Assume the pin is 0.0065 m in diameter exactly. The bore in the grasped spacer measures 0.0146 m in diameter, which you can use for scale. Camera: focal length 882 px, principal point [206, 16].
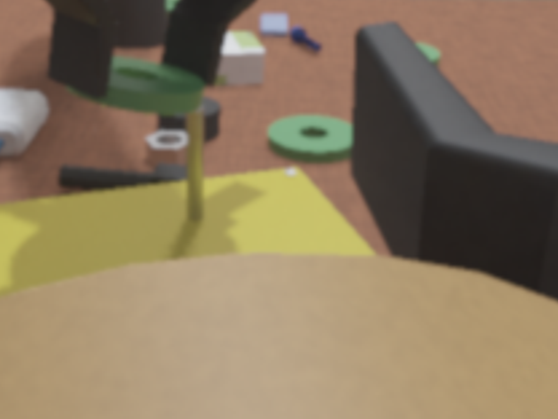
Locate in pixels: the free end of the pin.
[195, 107]
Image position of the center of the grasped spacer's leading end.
[132, 93]
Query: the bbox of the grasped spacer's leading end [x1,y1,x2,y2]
[63, 74, 201, 115]
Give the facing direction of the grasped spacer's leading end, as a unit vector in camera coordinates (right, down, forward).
[-0.18, 0.97, 0.15]
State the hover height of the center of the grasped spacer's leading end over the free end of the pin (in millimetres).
14.8 mm
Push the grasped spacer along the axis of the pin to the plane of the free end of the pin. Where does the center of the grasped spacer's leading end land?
[133, 136]
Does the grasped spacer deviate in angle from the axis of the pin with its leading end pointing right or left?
left
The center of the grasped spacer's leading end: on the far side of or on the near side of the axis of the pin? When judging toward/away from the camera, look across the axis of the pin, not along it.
near side
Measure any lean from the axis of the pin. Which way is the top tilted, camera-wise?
Away from the camera.
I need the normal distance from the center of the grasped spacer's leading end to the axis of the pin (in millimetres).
32.4 mm
